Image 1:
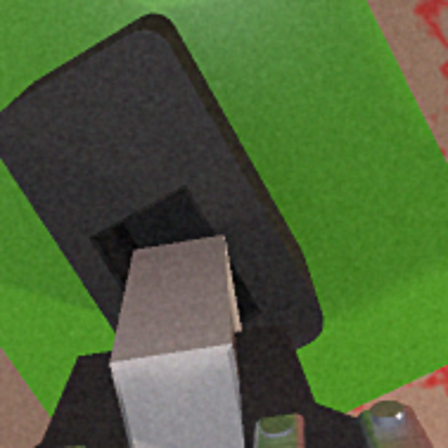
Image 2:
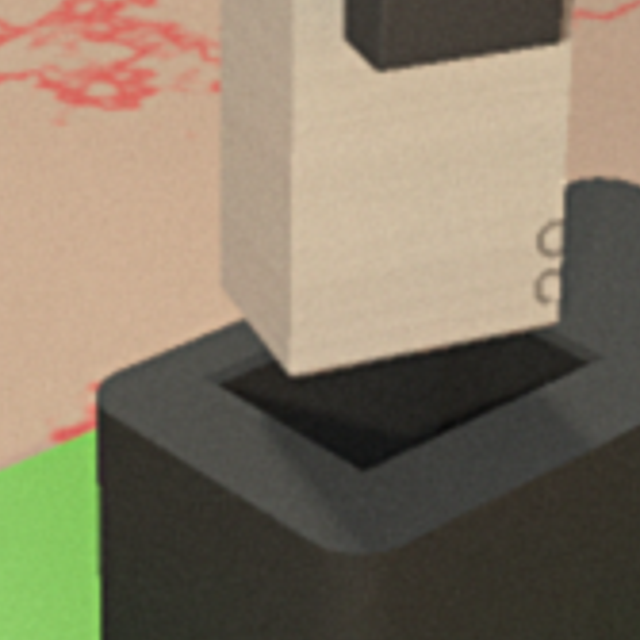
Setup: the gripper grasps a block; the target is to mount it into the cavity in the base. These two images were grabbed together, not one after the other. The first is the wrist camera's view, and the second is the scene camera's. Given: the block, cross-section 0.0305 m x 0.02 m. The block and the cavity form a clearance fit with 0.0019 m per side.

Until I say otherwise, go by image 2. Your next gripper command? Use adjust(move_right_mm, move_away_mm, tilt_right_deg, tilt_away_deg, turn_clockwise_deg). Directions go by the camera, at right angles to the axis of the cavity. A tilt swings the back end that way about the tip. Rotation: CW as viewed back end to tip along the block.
adjust(2.2, 4.3, 0, 0, -19)
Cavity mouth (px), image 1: (176, 276)
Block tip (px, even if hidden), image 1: (191, 304)
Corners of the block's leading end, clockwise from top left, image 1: (139, 251), (220, 238), (241, 354), (163, 367)
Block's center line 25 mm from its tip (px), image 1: (189, 354)
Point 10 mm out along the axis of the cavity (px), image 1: (175, 292)
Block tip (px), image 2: (387, 311)
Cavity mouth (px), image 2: (406, 367)
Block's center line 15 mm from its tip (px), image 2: (391, 186)
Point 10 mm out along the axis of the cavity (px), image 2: (408, 286)
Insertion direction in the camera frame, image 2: [-0.04, 0.91, 0.41]
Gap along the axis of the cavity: 0.9 cm
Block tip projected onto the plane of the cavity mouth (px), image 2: (385, 386)
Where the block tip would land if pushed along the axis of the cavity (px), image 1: (191, 288)
